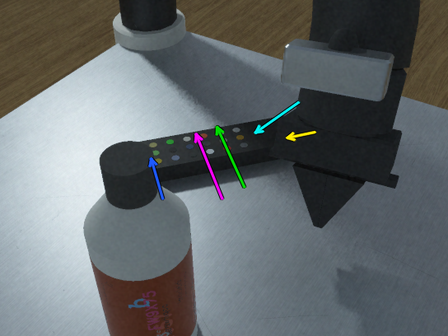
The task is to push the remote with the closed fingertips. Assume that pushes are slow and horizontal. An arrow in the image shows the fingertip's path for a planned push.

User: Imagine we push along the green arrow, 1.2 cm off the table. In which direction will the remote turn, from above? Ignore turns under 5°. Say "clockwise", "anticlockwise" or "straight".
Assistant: anticlockwise
